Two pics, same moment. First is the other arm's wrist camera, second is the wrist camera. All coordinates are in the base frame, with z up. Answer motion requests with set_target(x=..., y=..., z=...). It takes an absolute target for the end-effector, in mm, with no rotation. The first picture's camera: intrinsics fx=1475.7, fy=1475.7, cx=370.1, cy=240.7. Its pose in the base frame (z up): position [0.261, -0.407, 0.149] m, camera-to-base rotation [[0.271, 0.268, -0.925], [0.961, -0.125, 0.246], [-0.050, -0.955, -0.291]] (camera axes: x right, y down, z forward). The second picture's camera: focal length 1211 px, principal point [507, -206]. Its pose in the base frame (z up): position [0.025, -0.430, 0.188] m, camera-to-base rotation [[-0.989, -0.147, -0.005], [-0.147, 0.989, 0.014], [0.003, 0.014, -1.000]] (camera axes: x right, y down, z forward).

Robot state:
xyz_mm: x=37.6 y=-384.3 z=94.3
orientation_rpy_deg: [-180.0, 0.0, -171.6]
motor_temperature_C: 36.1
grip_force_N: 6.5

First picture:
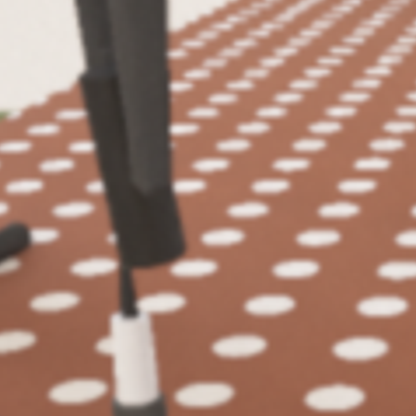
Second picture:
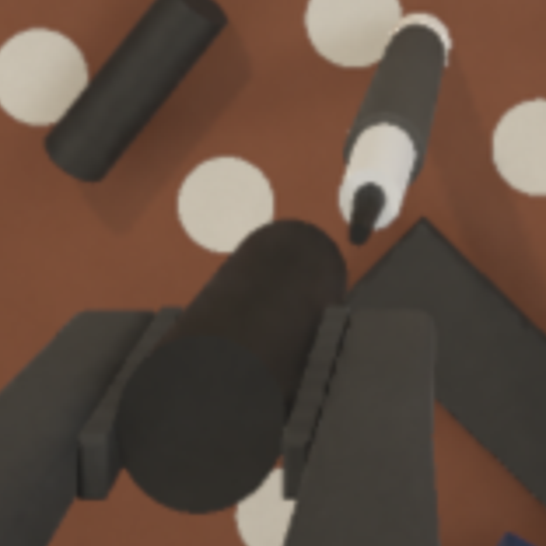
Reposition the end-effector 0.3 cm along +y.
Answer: set_target(x=37.6, y=-381.3, z=94.3)
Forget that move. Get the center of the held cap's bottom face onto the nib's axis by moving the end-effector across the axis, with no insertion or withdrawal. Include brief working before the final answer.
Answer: Now at x=37.6 y=-384.3 z=94.3
Move by x=-5.5 y=-4.2 z=0.0
x: 37.6 - 5.5 = 32.1
y: -384.3 - 4.2 = -388.5
z: 94.3 + 0.0 = 94.3
Answer: set_target(x=32.1, y=-388.5, z=94.3)
